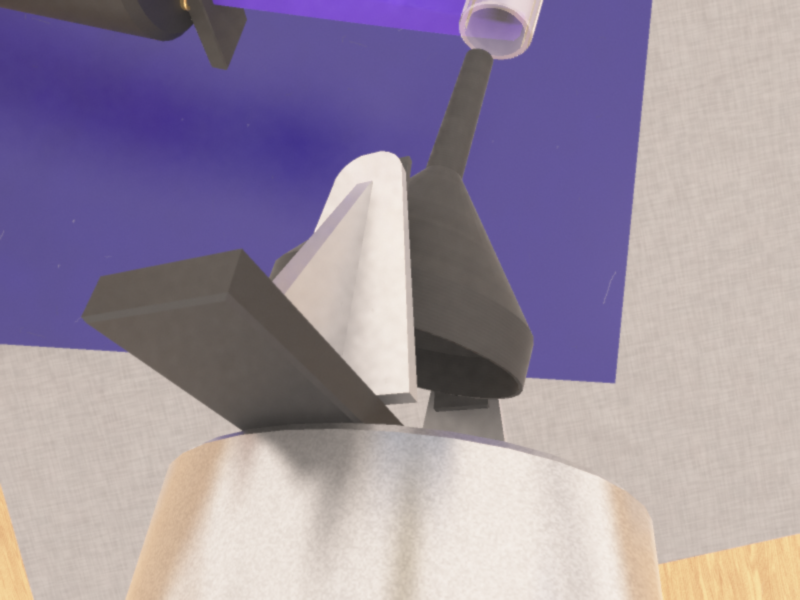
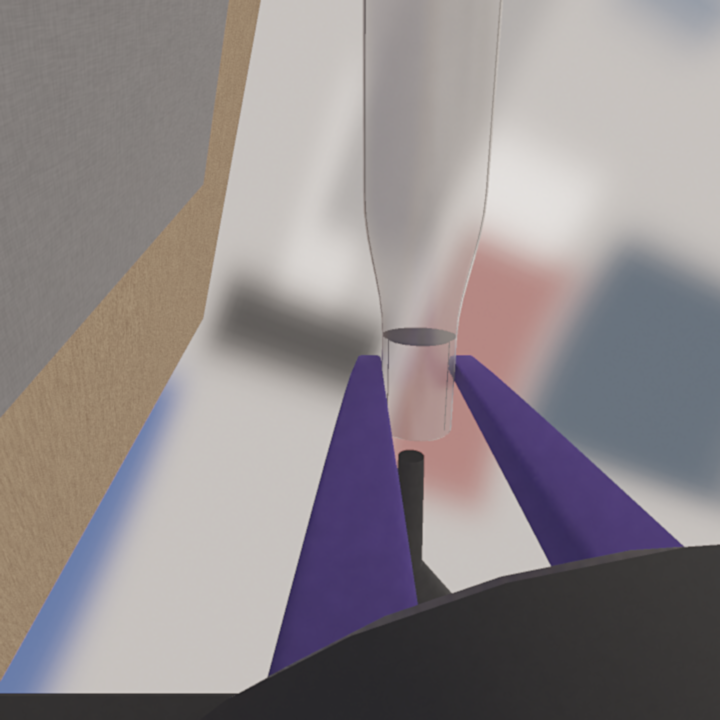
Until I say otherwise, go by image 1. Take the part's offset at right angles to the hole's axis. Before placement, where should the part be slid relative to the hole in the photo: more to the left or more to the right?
It should be slid more to the right.

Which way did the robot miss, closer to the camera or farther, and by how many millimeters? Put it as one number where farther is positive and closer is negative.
+1.2 mm

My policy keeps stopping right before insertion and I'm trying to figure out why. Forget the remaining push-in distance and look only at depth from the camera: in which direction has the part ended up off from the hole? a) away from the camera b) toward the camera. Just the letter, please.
a
